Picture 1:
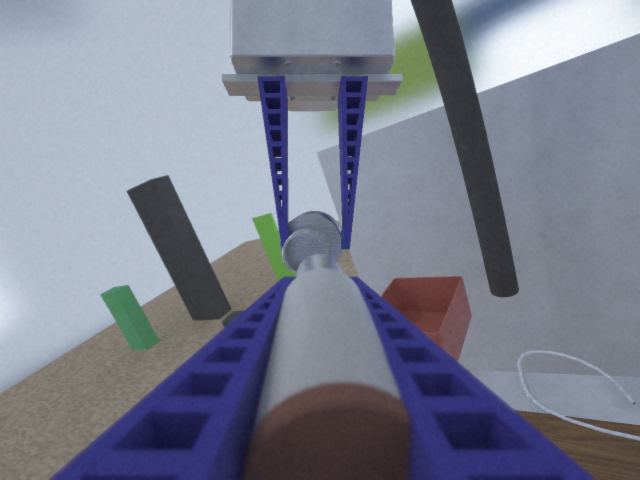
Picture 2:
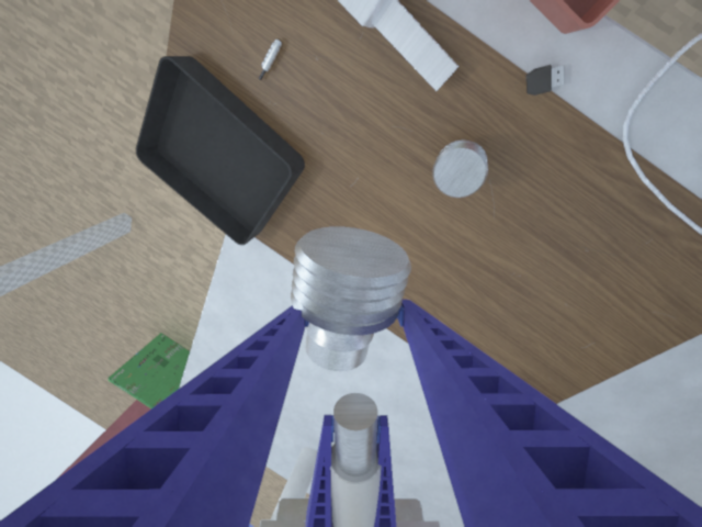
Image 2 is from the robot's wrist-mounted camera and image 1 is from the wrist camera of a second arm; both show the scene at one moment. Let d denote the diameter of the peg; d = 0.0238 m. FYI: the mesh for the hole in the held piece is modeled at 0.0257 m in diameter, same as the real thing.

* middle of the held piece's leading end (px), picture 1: x=303, y=254
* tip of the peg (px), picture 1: x=319, y=276
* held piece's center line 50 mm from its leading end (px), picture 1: x=315, y=239
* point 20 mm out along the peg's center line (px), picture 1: x=318, y=266
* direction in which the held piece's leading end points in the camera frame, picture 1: [-0.14, 0.20, -0.97]
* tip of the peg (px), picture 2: x=355, y=410
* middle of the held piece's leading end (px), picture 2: x=336, y=347
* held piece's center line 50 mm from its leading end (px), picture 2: x=353, y=254
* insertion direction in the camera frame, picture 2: [0.01, 0.89, 0.46]
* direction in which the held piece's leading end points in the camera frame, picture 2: [-0.16, 0.87, 0.47]
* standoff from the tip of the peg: 44.5 mm
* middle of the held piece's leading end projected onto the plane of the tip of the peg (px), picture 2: x=338, y=412
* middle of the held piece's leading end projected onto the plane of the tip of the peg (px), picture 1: x=301, y=274

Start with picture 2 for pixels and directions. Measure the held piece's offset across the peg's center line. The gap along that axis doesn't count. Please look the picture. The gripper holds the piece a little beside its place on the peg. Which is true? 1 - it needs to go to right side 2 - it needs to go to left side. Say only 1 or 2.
1

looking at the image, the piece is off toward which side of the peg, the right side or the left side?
the left side

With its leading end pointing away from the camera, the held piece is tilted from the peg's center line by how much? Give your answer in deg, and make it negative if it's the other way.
1

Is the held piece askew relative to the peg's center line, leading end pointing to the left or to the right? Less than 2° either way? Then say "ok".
left

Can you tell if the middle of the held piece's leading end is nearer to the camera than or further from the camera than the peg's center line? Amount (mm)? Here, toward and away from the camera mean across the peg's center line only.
nearer, 0.8 mm

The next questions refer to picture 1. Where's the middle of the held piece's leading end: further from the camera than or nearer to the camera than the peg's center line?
nearer
